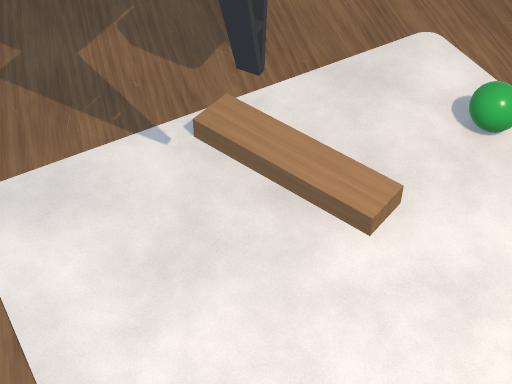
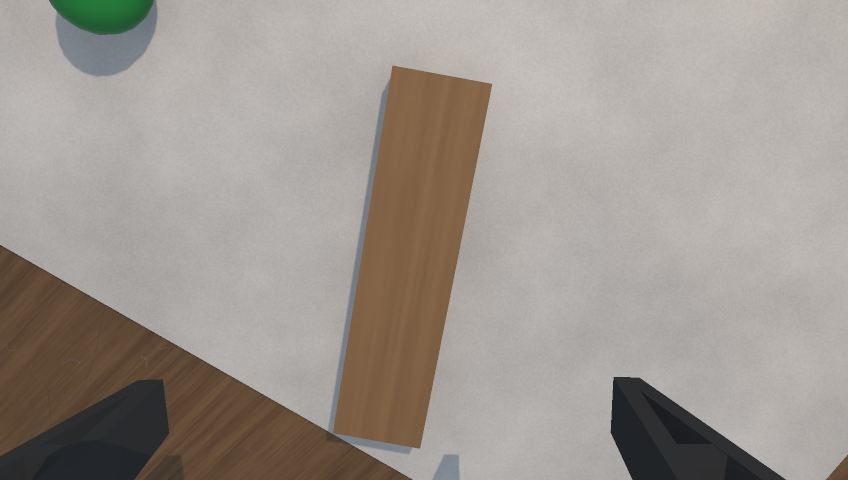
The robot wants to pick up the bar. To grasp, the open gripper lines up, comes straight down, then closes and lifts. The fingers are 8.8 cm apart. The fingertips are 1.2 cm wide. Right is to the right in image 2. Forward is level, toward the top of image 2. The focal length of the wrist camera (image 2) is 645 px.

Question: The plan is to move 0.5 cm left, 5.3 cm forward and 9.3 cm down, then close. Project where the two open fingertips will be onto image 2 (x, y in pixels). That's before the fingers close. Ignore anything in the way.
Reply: (256, 116) and (531, 111)

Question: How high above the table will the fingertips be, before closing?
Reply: 1.0 cm

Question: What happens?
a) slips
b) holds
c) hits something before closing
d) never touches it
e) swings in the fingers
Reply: b

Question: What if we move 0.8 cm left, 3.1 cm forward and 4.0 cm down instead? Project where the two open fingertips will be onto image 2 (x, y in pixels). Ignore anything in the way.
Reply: (189, 214) and (545, 209)
